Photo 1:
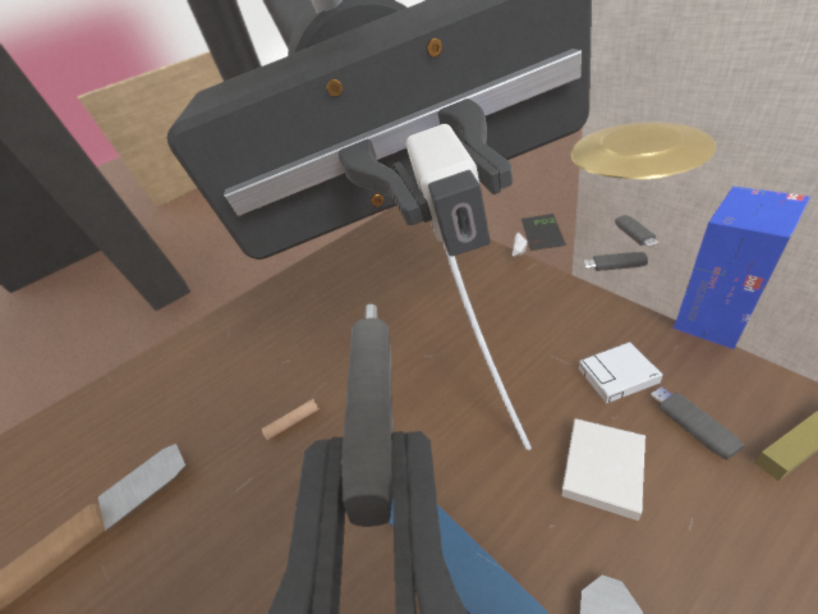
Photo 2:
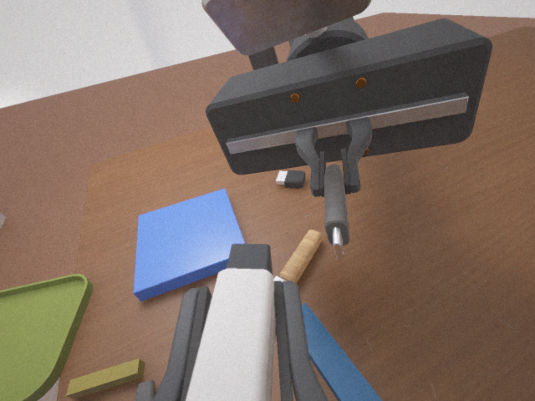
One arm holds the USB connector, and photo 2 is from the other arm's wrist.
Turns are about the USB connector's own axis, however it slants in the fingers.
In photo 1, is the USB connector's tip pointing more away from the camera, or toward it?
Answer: away
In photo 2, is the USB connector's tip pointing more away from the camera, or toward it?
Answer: toward
